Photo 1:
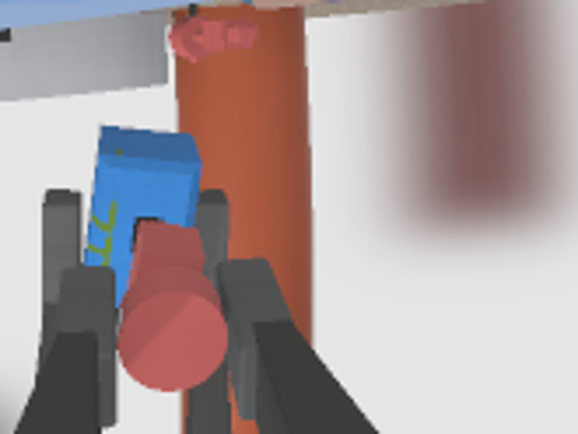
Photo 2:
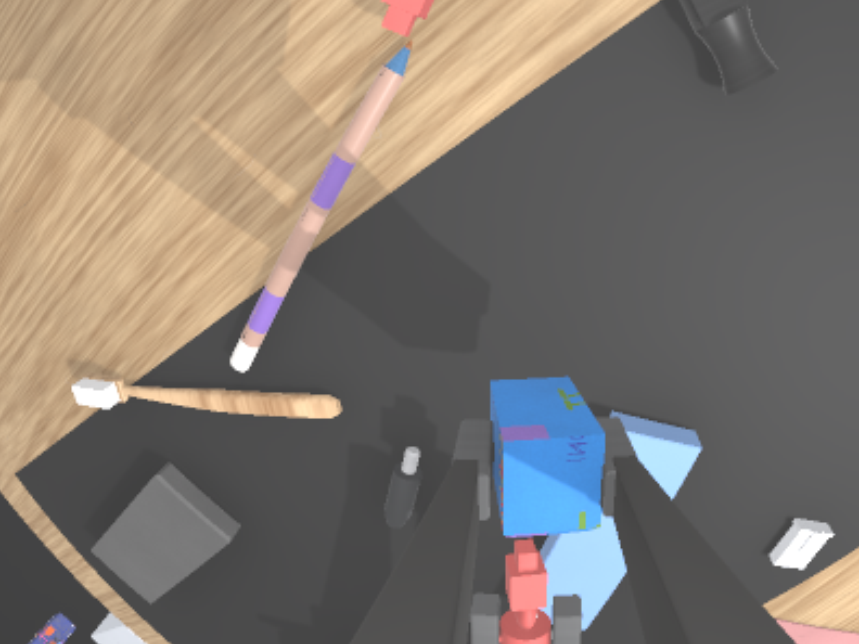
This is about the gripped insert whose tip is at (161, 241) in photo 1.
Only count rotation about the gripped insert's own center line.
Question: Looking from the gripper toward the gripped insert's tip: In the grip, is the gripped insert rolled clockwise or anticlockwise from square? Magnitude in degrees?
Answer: Clockwise, 12°
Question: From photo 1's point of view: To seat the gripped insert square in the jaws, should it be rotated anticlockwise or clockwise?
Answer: Anticlockwise
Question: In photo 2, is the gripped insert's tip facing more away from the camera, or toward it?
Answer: Toward
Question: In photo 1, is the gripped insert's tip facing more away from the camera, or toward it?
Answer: Away
